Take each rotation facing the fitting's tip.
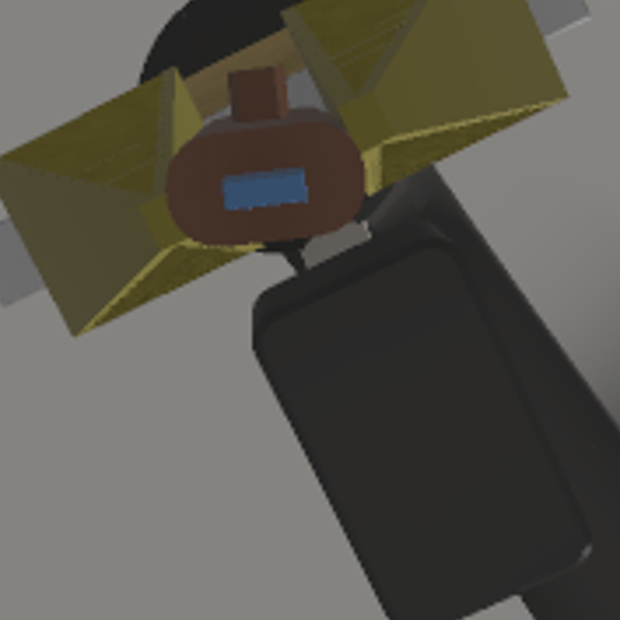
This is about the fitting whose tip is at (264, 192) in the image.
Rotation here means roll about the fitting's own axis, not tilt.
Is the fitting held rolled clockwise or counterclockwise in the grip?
clockwise
